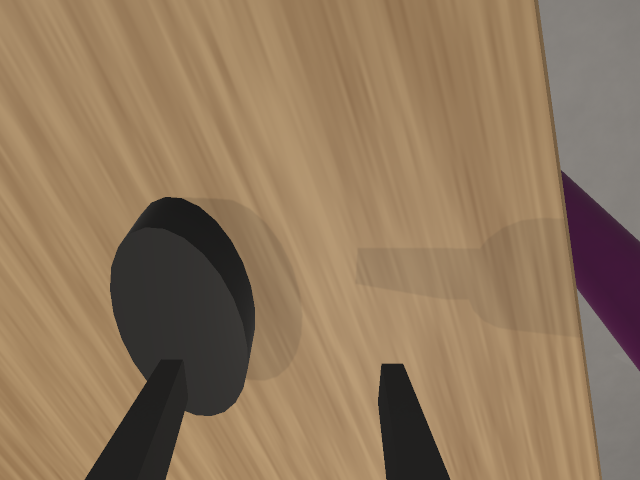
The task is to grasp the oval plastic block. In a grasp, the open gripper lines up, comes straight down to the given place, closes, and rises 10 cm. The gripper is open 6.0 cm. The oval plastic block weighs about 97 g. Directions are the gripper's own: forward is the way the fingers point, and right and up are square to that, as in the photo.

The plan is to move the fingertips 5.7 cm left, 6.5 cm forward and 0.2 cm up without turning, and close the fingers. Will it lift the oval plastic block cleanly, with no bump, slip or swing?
No.

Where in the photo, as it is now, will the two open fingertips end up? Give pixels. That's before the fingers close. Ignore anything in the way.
(84, 263) and (228, 266)

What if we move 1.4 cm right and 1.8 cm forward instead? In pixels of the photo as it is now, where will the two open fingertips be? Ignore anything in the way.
(239, 341) and (416, 345)

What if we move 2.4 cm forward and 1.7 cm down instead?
(205, 368) and (370, 371)

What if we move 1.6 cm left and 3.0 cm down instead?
(145, 446) and (324, 449)

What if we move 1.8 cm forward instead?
(197, 342) and (374, 345)

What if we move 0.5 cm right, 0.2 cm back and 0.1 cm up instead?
(201, 379) and (397, 383)

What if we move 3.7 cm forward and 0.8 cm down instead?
(209, 328) and (369, 331)

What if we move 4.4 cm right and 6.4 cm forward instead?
(326, 273) and (471, 275)
